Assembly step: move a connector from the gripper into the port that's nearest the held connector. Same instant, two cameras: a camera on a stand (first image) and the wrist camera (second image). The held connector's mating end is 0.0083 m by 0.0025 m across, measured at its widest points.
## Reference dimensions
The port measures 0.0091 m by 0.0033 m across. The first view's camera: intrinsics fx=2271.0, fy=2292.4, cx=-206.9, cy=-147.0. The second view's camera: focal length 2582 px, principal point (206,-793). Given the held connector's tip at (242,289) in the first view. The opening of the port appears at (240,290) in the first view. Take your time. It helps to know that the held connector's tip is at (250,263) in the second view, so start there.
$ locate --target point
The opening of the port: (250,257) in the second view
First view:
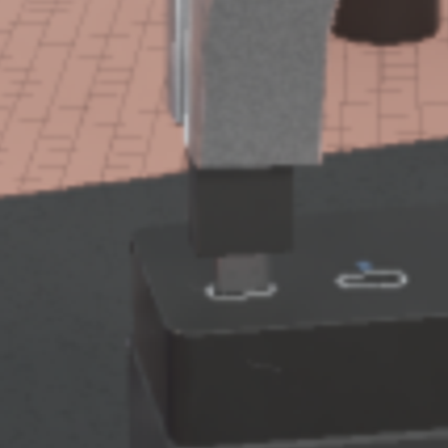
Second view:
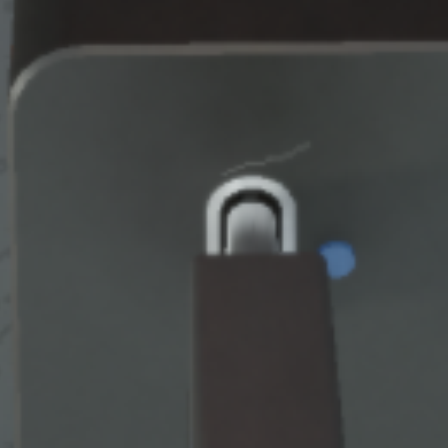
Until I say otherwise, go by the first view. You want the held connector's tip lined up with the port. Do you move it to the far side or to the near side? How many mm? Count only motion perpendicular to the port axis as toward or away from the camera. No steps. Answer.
0.0 mm
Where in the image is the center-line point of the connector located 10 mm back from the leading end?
(241,227)
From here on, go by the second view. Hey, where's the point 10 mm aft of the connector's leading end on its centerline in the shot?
(258,414)
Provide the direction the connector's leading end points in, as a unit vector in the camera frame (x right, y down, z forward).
[-0.03, -0.35, 0.94]
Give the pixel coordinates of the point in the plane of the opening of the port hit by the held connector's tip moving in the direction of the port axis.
(250,260)
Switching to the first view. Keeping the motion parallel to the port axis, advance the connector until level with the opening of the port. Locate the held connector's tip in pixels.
(242,290)
